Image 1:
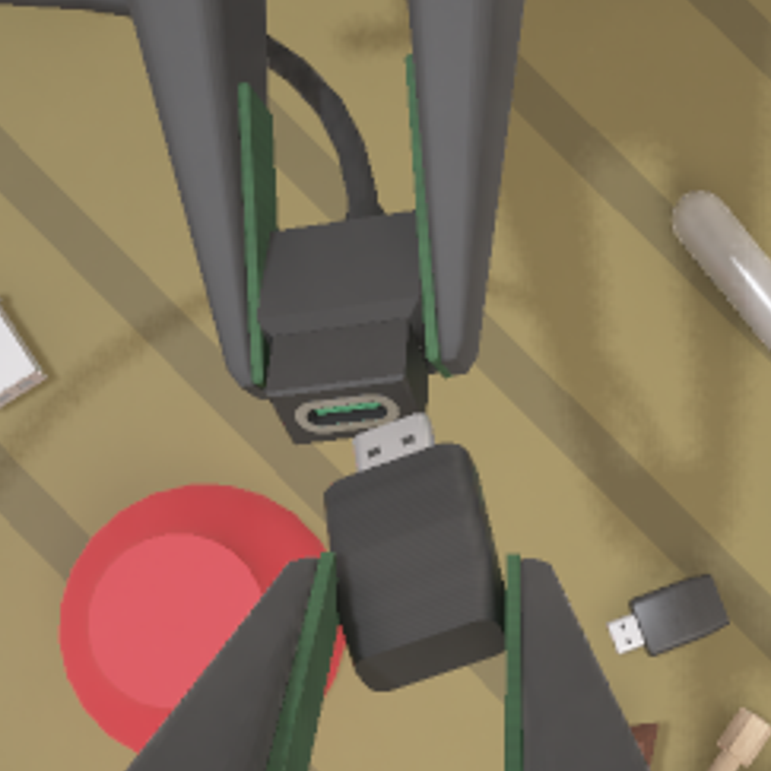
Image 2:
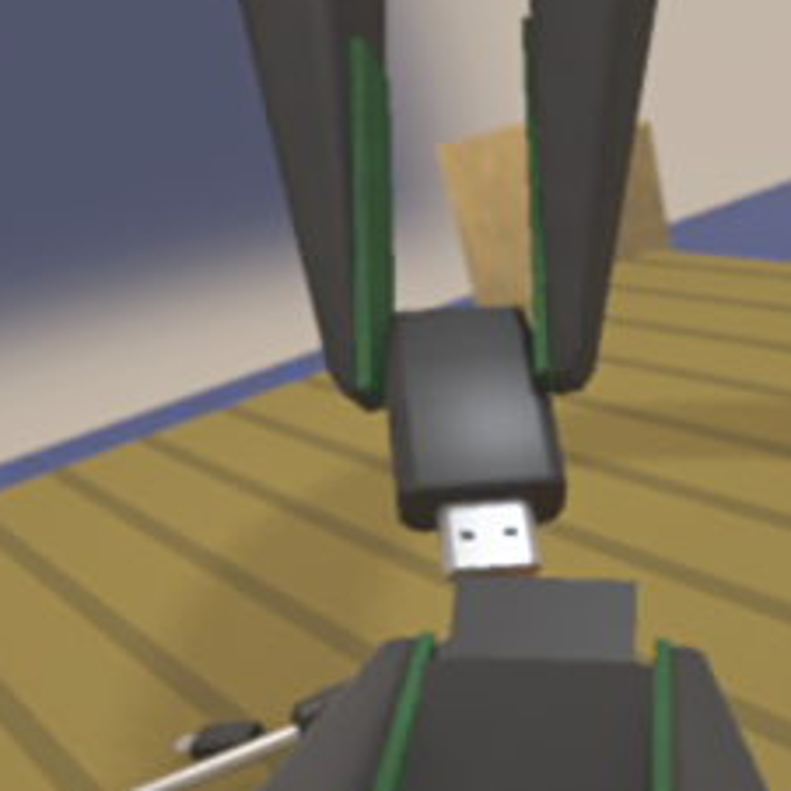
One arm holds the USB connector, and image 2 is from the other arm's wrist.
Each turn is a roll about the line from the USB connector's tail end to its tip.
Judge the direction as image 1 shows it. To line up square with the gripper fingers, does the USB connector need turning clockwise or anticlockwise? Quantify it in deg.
Clockwise, 17.4°
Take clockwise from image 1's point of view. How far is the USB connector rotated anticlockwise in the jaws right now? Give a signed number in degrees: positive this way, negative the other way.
+17.4
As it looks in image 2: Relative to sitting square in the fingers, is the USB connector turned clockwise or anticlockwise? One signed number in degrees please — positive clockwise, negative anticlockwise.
+17.4
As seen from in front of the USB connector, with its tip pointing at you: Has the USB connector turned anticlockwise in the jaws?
No
